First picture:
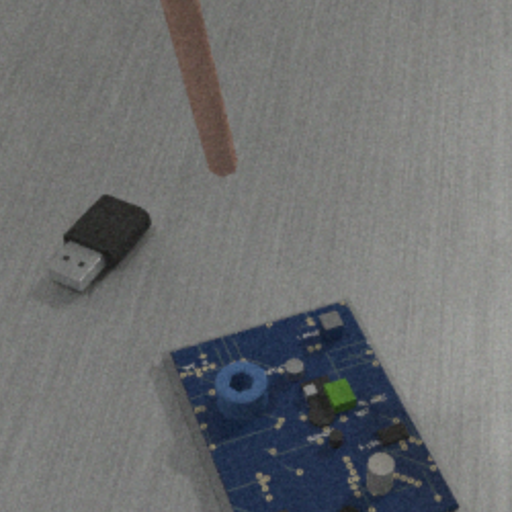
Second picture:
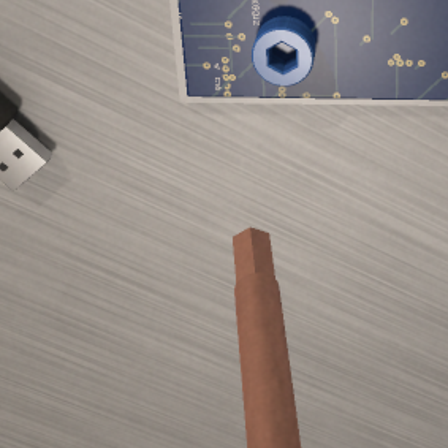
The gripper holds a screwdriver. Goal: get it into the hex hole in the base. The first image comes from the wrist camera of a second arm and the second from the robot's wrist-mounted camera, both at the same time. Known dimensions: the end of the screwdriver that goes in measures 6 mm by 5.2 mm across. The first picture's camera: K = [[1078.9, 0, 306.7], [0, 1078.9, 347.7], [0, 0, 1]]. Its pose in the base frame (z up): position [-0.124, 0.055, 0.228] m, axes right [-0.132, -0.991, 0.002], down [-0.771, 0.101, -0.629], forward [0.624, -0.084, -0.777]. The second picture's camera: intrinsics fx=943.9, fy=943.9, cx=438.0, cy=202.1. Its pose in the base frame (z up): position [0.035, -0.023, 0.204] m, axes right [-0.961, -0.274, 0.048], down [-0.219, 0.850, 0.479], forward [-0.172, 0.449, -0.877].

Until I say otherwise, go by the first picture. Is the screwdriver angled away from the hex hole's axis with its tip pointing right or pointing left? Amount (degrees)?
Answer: Right, 6°

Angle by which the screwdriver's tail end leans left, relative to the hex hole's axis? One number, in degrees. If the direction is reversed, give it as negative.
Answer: +6

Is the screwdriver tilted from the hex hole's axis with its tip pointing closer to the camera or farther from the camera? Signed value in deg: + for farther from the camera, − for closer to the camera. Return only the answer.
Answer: +13

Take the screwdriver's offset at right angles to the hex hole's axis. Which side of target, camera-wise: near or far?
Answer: Near.

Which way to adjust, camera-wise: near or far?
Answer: Far.
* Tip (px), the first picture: x=223, y=166
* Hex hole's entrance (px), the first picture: x=241, y=381
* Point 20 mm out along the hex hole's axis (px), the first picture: x=237, y=329
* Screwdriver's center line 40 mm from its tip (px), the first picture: x=185, y=21
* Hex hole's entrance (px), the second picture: x=282, y=58
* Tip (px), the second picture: x=251, y=241
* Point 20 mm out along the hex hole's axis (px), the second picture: x=272, y=94
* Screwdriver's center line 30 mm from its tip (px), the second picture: x=269, y=404
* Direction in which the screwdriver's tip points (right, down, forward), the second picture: [-0.22, -0.61, 0.76]
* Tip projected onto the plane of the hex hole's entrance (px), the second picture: x=295, y=62
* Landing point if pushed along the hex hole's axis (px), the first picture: x=240, y=390

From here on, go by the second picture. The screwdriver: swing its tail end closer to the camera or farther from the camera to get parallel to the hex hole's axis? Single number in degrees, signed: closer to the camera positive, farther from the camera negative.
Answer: +6

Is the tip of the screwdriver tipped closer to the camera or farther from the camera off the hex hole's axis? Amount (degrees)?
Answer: Closer, 6°
